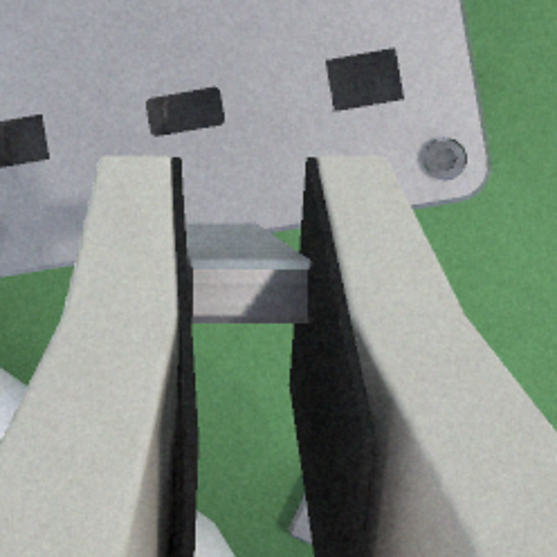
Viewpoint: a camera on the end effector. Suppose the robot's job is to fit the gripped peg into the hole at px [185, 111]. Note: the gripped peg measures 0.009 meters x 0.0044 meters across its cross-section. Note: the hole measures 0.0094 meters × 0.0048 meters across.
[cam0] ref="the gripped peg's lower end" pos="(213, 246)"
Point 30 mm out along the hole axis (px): (155, 110)
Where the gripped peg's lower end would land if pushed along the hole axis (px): (242, 217)
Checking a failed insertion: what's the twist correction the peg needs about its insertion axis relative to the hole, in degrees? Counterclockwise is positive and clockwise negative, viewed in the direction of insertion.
10°
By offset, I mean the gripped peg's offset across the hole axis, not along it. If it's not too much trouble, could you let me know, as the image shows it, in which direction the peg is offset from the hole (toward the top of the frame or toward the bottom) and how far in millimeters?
Toward the bottom of the frame, 13 mm
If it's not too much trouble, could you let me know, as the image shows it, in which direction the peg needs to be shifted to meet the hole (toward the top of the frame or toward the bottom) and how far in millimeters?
Toward the top of the frame, 13 mm
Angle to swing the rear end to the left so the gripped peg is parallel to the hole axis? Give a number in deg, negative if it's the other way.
8
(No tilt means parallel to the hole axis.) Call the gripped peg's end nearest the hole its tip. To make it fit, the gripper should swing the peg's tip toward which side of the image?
Right
